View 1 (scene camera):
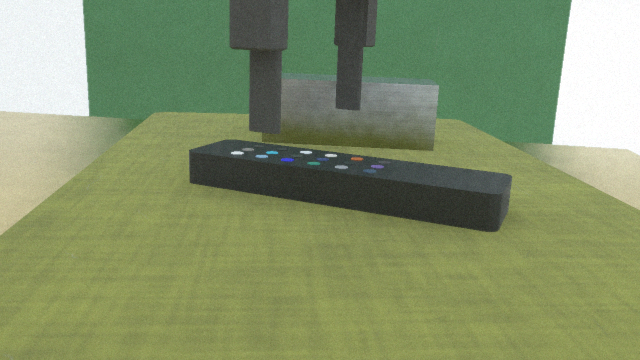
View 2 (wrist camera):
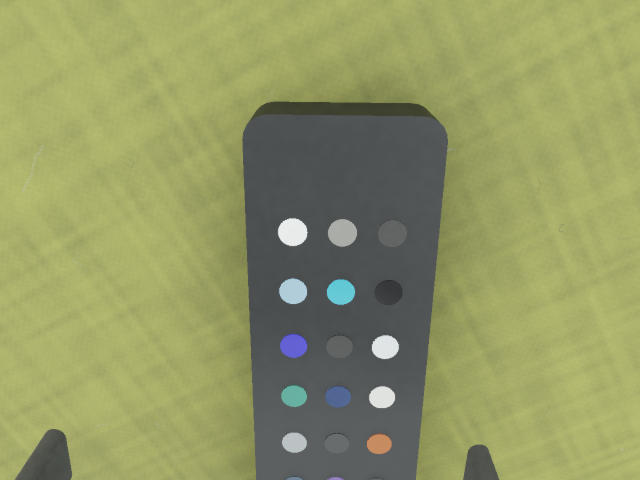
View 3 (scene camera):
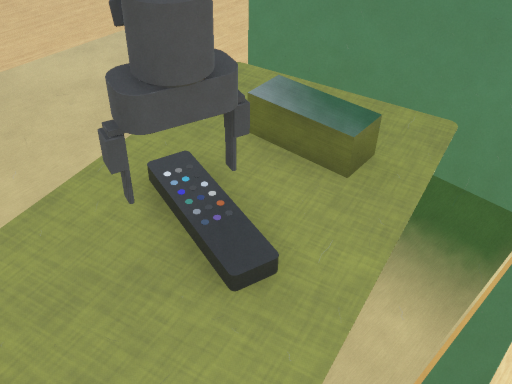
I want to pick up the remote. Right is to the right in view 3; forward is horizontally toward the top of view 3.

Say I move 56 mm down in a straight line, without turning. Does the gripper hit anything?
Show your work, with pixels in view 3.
Path of the gripper's tip: (182, 181) to (186, 228)
Height above the table: 44 mm to -13 mm
After 44 mm, a finger hits the table at (226, 199).
Answer: Yes
